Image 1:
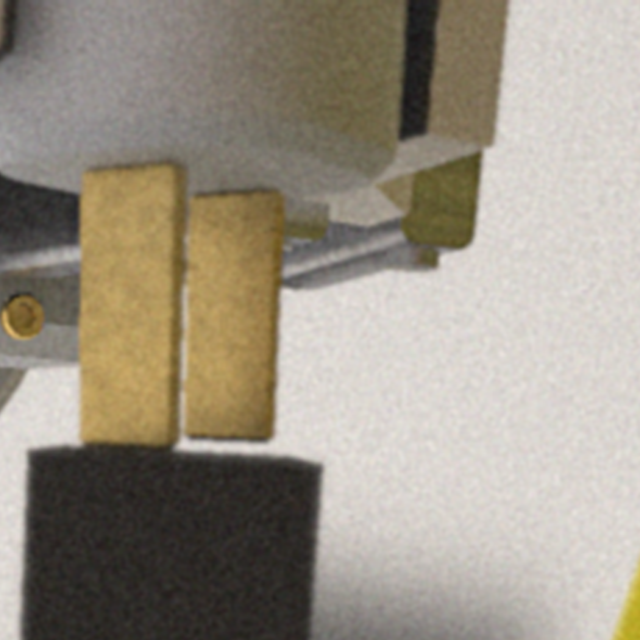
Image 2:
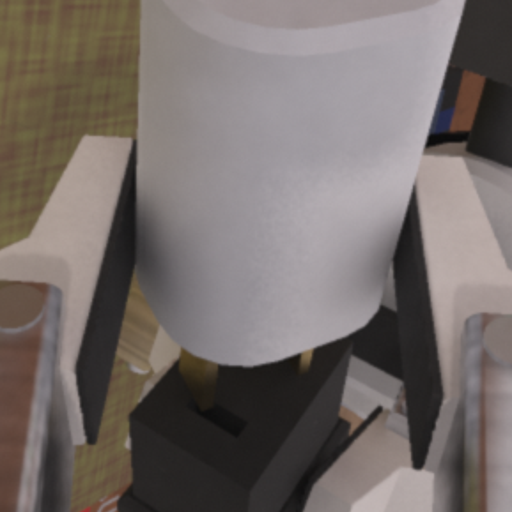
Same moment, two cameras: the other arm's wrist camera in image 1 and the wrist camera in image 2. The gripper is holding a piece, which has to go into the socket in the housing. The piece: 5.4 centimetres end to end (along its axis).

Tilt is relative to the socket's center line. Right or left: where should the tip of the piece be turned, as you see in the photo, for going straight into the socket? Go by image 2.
right
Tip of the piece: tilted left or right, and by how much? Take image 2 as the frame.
Left by 3°
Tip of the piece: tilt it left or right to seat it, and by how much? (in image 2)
Right by 3°
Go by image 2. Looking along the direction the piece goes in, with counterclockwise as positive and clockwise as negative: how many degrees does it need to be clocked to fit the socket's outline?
30°
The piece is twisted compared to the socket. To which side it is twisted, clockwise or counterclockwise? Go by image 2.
Clockwise
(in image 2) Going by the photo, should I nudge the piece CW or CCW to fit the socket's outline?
Nudge it 30° CCW.
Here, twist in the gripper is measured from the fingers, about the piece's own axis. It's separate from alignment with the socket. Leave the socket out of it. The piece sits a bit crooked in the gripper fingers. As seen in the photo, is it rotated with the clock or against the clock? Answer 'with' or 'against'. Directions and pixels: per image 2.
against
